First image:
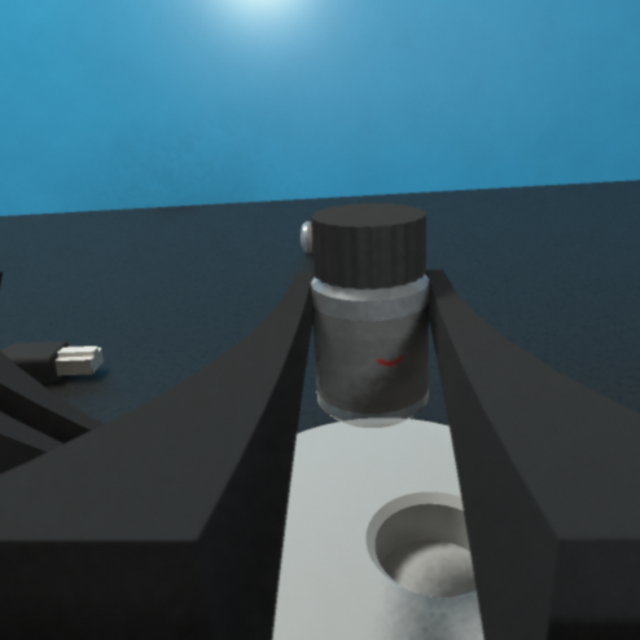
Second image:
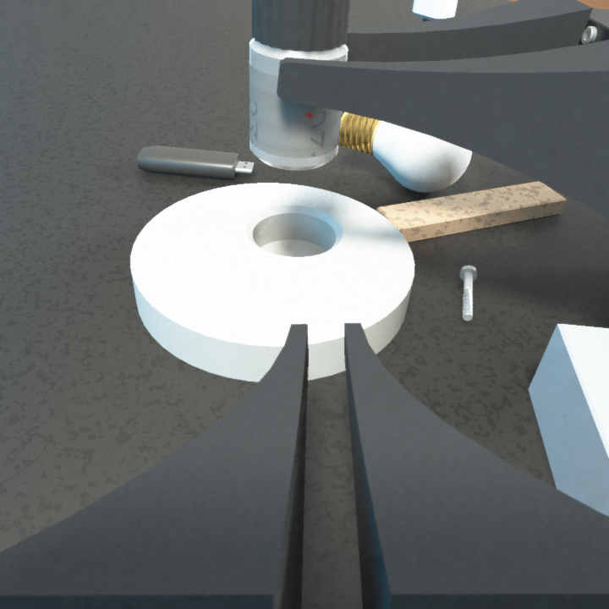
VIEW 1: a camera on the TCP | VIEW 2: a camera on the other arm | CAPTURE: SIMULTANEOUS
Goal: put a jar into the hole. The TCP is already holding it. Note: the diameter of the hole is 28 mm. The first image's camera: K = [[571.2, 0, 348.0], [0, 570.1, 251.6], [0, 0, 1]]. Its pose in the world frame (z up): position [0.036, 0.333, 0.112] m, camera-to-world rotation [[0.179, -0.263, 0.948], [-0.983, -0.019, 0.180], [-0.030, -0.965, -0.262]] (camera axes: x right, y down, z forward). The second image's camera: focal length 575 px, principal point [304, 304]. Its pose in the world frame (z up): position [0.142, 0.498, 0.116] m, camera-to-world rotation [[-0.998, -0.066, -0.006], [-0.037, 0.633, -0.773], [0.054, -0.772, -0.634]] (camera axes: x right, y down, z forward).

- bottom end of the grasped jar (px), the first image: [372, 402]
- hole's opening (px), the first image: [435, 538]
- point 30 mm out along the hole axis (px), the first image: [437, 422]
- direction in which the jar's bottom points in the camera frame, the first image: [0.03, 0.96, 0.26]
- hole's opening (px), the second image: [294, 229]
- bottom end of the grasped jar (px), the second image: [293, 153]
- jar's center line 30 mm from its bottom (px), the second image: [299, 37]
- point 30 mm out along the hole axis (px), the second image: [299, 143]
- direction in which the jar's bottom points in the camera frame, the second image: [-0.06, 0.77, 0.64]
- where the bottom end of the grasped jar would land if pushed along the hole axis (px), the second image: [289, 253]
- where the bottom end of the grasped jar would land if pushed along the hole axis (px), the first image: [375, 528]
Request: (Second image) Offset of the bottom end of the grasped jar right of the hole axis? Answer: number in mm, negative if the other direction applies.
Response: -1
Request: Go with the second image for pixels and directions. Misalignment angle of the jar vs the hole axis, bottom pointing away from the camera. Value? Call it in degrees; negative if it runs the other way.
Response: 0
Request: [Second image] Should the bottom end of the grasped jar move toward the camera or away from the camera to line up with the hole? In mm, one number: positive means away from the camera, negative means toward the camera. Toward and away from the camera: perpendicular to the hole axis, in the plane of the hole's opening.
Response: 14
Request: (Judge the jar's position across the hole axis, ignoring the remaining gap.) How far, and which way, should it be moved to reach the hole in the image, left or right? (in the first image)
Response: 14 mm right
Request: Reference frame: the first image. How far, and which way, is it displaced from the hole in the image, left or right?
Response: 14 mm left
